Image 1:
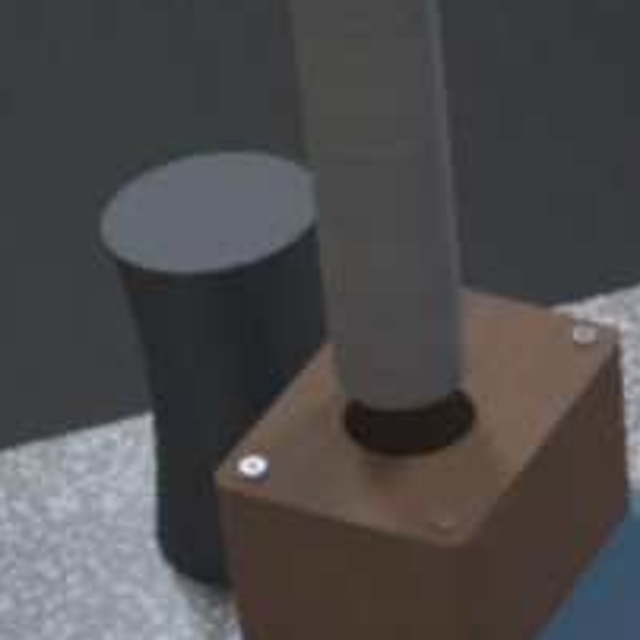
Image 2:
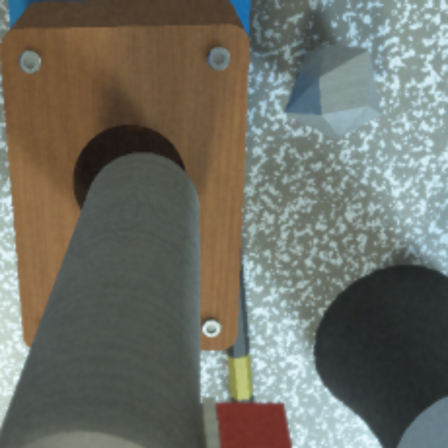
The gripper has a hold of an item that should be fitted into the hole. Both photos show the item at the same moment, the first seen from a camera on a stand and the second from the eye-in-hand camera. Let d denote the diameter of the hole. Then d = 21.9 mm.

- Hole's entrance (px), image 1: [409, 416]
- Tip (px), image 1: [400, 366]
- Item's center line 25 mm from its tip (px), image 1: [388, 243]
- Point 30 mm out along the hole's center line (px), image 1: [392, 264]
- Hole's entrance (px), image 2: [129, 183]
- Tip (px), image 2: [142, 211]
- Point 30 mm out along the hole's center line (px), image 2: [125, 235]
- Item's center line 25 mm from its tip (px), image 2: [135, 252]
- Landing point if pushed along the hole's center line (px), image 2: [143, 199]
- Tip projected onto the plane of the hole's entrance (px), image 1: [404, 401]
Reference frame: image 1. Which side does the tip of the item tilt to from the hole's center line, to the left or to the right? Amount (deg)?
Left, 1 degree
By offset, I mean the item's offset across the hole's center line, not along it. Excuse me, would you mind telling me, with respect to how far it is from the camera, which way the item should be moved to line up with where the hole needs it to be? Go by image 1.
Nearer the camera
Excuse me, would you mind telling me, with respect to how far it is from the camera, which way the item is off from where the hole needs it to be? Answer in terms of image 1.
Too far from the camera
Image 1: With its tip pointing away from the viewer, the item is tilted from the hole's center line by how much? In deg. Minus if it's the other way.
3
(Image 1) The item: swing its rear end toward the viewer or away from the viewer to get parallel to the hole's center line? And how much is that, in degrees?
Away, 3 degrees
